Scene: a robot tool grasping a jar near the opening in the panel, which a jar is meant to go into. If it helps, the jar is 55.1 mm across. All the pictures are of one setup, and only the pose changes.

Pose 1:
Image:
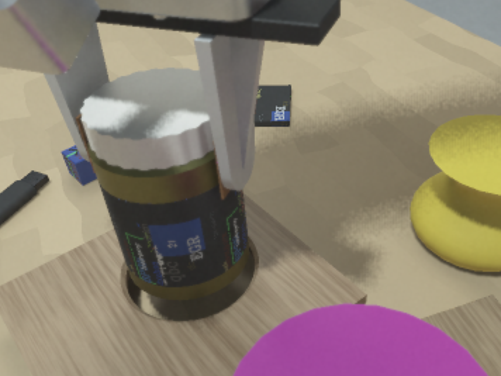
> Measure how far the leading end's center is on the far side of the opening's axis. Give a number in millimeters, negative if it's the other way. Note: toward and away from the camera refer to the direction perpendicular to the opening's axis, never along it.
3.1

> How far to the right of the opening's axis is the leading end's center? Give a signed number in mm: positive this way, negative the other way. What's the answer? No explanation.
0.7

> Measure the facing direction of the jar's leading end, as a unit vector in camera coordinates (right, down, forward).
[0.04, 0.75, 0.66]

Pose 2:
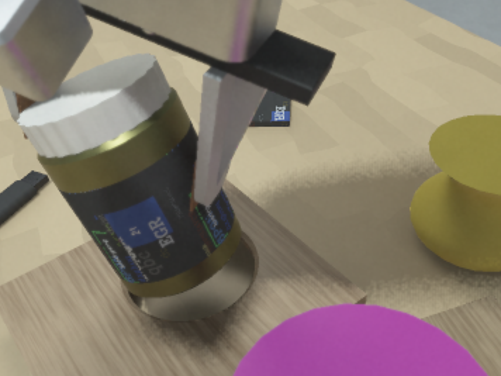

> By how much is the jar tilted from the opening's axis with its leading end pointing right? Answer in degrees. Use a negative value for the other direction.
14

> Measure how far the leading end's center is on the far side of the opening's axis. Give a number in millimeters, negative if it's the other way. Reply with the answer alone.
-4.8

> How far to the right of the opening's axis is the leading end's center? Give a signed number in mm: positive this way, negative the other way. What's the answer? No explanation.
-1.7

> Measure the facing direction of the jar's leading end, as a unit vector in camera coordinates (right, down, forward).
[0.33, 0.77, 0.55]

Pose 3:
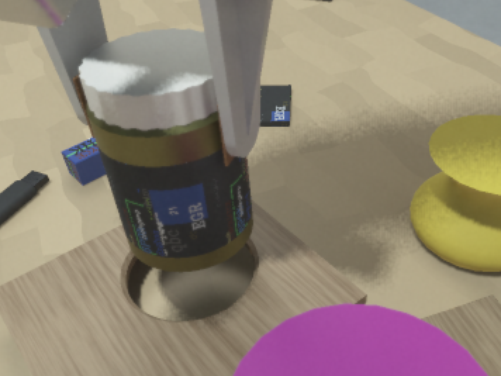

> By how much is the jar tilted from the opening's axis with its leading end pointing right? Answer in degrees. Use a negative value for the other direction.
0

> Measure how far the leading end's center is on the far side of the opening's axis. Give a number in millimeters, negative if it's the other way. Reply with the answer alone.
5.2

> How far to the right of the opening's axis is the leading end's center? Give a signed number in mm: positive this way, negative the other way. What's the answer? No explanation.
4.0

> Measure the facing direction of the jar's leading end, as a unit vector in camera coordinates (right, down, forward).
[0.04, 0.74, 0.67]

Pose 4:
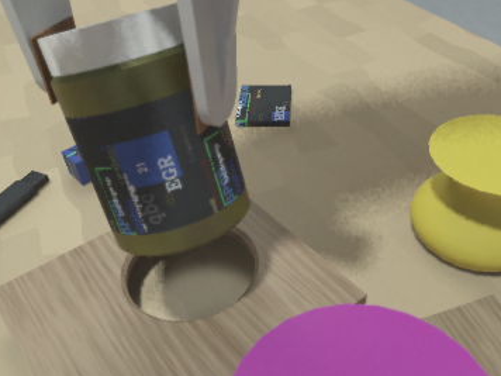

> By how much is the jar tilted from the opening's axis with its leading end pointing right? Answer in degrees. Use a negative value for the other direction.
6

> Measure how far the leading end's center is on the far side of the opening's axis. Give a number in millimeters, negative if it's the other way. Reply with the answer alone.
-7.8

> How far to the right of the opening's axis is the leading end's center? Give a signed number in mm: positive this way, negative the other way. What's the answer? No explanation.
2.0

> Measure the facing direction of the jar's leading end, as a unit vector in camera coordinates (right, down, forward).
[0.23, 0.88, 0.42]

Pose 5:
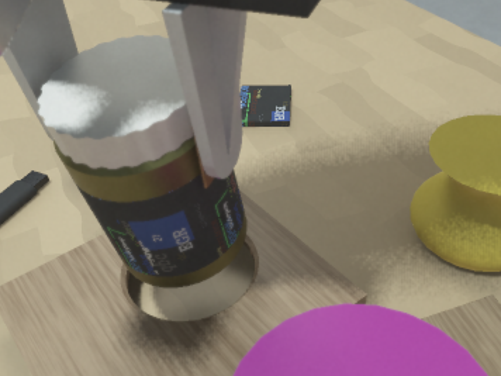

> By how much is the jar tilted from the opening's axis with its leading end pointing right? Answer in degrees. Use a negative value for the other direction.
6

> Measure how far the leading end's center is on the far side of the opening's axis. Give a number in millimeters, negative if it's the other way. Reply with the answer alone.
-1.0

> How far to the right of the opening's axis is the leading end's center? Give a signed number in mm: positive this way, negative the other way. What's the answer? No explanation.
0.5

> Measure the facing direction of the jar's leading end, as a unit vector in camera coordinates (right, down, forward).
[0.12, 0.62, 0.78]

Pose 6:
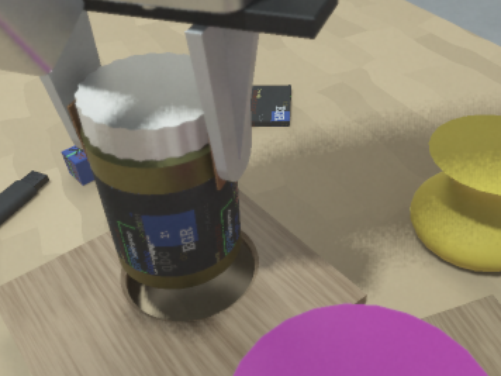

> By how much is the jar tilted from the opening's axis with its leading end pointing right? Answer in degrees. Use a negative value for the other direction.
-2

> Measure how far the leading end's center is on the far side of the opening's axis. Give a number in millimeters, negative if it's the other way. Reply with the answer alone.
6.2

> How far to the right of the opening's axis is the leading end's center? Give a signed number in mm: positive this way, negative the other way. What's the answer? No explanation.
-2.0

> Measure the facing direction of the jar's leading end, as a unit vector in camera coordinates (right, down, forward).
[-0.01, 0.72, 0.70]
